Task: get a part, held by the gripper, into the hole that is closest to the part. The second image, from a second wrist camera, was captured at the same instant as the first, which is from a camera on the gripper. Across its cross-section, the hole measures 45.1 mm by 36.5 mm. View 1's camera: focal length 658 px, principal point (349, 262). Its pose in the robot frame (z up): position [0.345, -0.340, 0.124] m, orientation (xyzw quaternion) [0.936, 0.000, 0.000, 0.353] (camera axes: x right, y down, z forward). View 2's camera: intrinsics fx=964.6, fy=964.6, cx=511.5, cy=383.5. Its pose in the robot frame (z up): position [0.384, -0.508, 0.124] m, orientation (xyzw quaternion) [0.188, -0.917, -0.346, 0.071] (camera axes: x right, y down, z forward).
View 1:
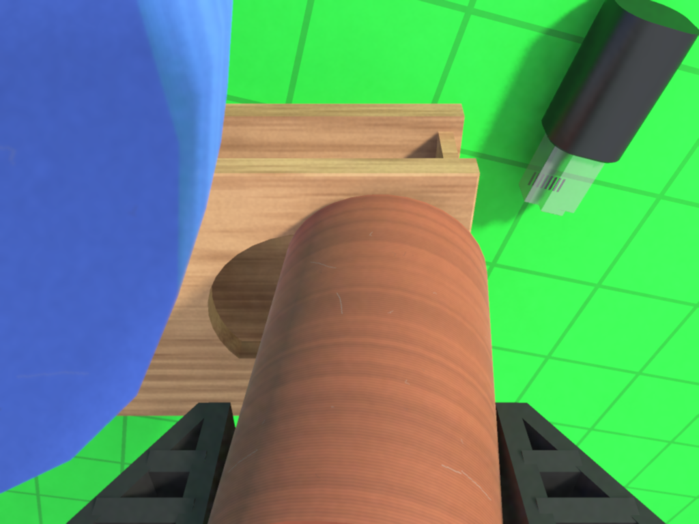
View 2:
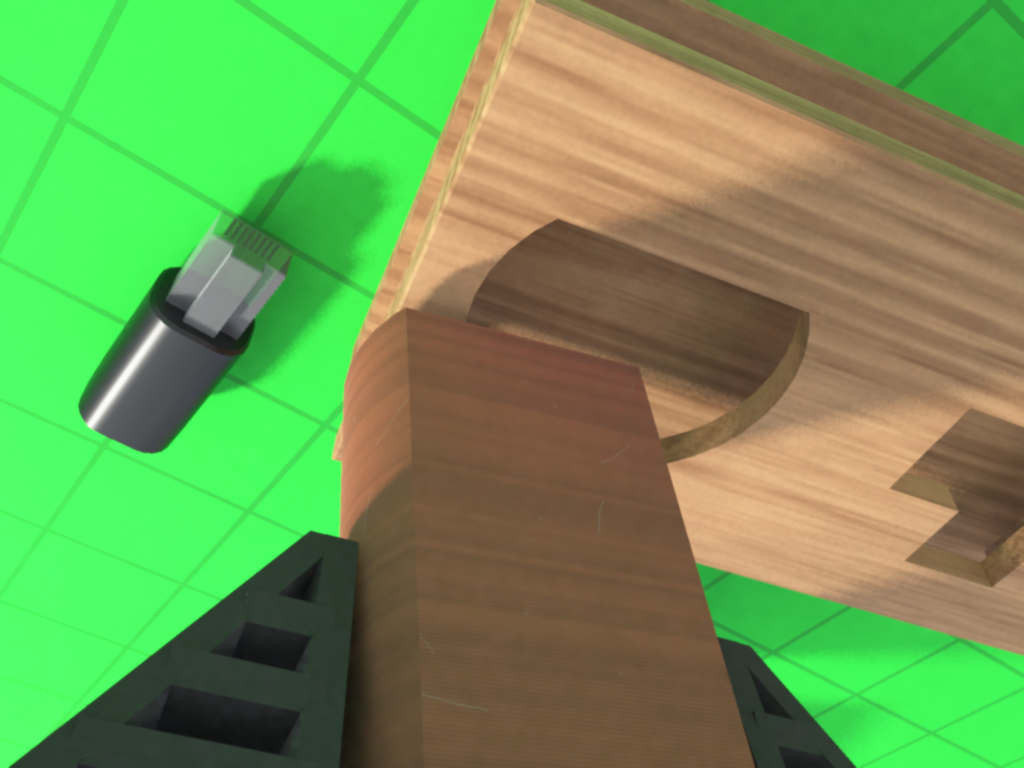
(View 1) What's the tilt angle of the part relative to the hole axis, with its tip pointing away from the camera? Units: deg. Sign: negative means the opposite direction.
0
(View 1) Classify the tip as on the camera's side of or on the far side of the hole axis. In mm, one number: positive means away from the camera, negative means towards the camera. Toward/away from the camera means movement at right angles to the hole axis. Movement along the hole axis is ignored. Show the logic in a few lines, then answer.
View 1: tip at (384, 277), hole at (314, 315)
View 2: tip at (493, 399), hole at (634, 348)
Let g be the gap along the axis, d the offset away from view 1's camera, and s the offset to the right in view 1
s ≈ 14.4 mm
In view 1 it looks -8.3 mm out along the axis: 0.72 g + 0.69 d - 0.05 s = -8.3
In view 2 it looks 3.8 mm out along the axis: 0.64 g - 0.63 d - 0.44 s = 3.8
Solving: g = 2.5 mm, d = -13.6 mm
So: -13.6
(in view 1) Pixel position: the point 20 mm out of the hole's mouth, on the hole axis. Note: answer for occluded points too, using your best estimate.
(309, 391)
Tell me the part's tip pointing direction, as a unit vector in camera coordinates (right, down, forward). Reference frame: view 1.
[0.11, -0.65, 0.75]
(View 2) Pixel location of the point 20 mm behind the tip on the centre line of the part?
(508, 517)
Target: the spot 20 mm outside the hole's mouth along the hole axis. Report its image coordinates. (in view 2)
(651, 458)
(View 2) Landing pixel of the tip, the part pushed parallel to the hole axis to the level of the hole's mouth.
(493, 387)
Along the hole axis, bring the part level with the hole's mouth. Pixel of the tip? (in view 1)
(383, 268)
